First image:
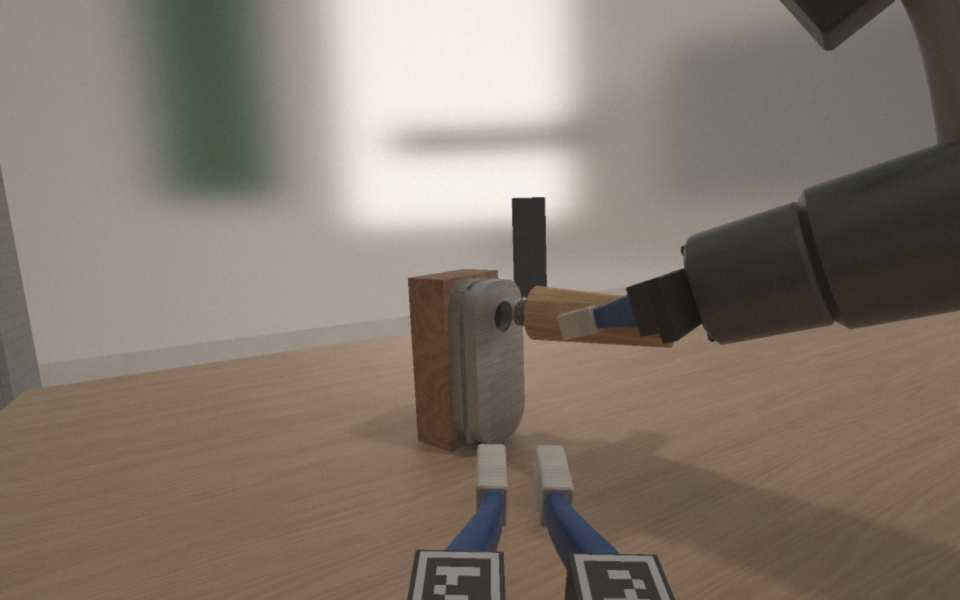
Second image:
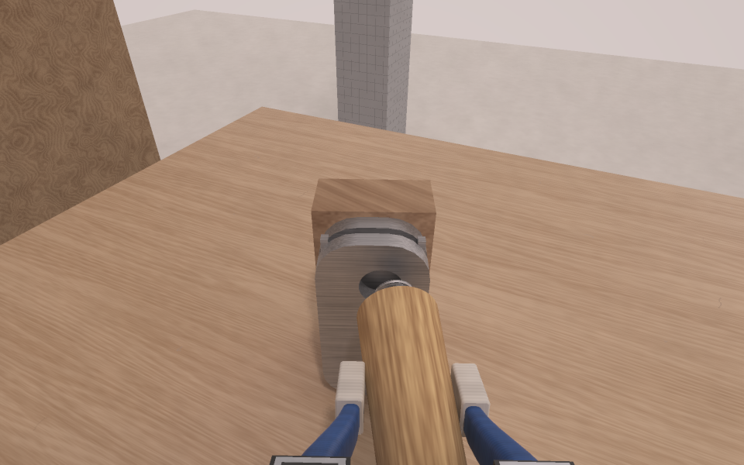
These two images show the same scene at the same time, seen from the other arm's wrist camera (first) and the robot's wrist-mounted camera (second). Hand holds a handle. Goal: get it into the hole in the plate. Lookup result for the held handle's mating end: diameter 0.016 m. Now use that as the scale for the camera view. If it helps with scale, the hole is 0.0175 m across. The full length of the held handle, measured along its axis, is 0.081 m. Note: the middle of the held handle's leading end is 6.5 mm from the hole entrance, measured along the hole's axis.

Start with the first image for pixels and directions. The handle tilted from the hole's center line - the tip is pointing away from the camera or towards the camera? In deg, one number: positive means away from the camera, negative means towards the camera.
-5
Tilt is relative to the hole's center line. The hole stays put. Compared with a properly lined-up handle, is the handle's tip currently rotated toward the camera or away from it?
The tip is rotated 5° toward the camera.
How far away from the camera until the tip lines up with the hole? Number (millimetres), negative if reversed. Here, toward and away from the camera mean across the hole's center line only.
-4.1
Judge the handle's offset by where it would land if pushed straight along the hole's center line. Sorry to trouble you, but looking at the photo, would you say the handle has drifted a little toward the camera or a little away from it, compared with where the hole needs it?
away
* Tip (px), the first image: [518, 311]
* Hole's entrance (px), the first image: [503, 316]
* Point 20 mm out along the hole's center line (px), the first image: [534, 319]
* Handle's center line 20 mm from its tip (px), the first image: [551, 314]
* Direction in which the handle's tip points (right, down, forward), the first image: [-0.84, -0.07, 0.54]
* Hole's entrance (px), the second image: [381, 287]
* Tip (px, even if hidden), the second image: [394, 294]
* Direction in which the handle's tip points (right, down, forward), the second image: [-0.07, -0.59, 0.80]
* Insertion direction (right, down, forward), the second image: [0.02, -0.59, 0.81]
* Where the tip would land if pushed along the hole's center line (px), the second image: [393, 282]
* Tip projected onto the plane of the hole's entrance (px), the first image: [508, 310]
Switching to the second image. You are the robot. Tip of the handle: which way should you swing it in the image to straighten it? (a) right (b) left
a
